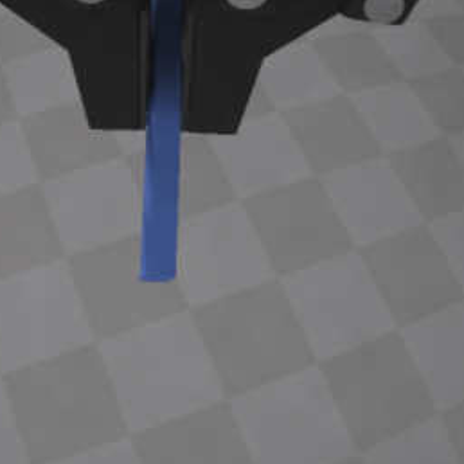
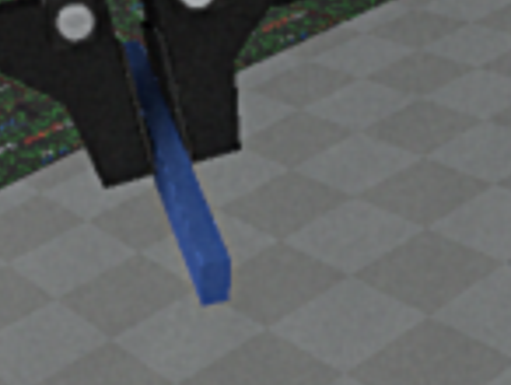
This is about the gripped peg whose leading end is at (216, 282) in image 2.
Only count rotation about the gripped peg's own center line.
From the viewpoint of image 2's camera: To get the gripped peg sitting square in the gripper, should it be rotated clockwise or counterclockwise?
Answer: Counterclockwise
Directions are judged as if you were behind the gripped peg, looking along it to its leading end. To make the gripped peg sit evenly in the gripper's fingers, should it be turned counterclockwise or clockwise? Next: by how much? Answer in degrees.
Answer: Clockwise, 7°
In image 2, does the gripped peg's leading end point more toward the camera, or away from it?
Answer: Toward
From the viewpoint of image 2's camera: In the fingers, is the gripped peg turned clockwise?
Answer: Yes
